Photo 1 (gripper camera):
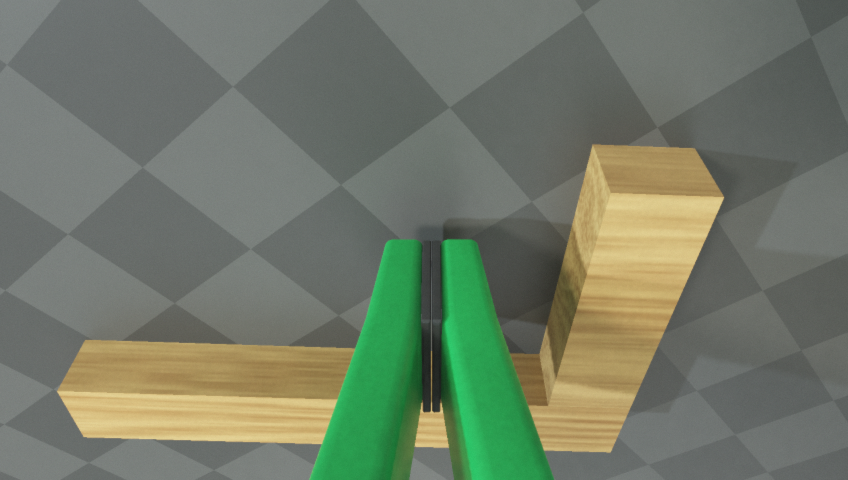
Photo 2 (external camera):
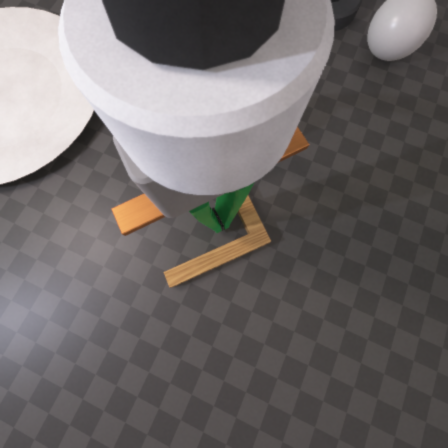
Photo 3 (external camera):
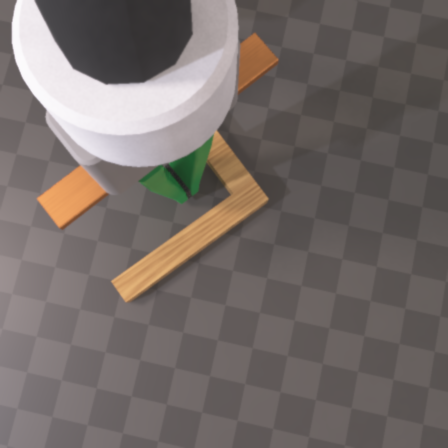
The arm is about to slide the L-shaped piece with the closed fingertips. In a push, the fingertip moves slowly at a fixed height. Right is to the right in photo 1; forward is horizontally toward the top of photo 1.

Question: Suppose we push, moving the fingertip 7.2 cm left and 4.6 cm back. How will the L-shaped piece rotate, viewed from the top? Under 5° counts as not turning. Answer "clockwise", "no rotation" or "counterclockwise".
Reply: counterclockwise
